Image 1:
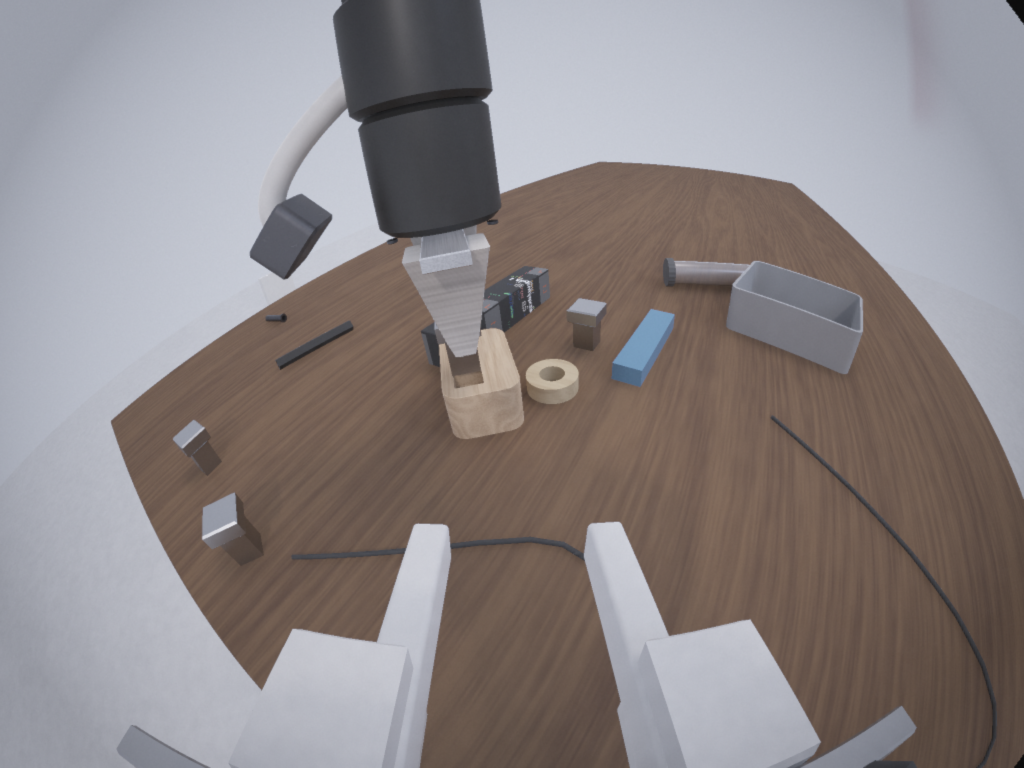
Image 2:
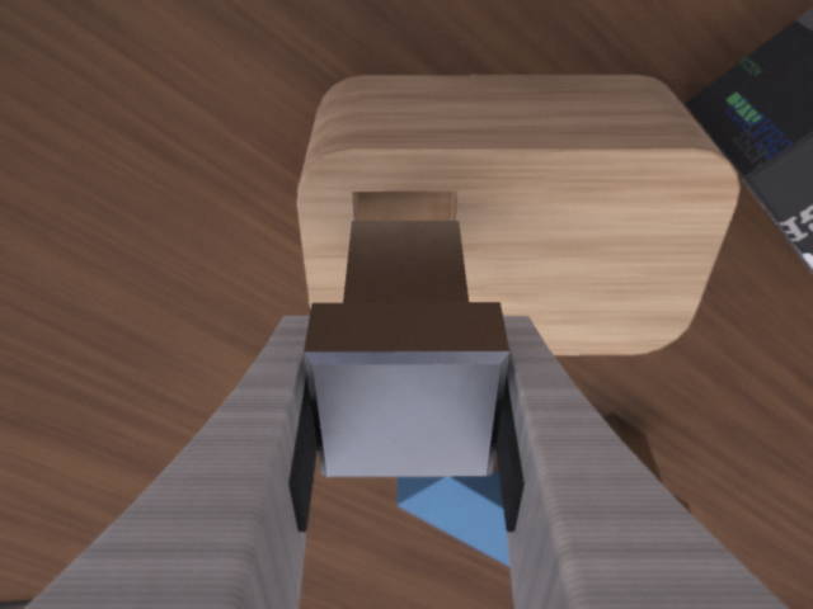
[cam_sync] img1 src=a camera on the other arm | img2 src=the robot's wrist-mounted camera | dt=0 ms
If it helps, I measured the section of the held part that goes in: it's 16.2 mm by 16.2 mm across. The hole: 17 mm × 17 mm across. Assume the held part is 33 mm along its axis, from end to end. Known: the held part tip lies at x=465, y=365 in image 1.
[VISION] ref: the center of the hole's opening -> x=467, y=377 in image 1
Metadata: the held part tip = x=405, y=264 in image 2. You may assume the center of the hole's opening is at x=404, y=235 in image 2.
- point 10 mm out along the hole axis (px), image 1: x=464, y=363
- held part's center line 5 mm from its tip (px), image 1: x=464, y=358
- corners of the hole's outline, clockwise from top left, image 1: x=452, y=372, x=480, y=366, x=484, y=383, x=454, y=388
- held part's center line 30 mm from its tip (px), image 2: x=406, y=408
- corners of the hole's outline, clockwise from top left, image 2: x=351, y=191, x=457, y=191, x=452, y=275, x=357, y=275
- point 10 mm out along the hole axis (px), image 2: x=404, y=271
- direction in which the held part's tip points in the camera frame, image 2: [-0.01, -0.64, 0.77]
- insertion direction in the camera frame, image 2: [0.00, -0.64, 0.77]
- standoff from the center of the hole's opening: 8.1 mm
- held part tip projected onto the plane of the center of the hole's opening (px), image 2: x=405, y=235
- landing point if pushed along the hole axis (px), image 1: x=468, y=377
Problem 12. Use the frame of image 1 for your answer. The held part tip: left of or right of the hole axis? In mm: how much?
right, 0.1 mm
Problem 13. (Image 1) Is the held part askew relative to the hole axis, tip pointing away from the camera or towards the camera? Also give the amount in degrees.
0°
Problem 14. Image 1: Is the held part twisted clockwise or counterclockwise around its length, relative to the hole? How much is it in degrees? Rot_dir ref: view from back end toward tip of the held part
0°
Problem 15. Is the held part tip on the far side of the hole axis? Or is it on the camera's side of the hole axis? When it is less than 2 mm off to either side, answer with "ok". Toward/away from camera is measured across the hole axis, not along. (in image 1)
ok
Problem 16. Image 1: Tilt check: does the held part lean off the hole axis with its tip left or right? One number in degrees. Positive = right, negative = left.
0
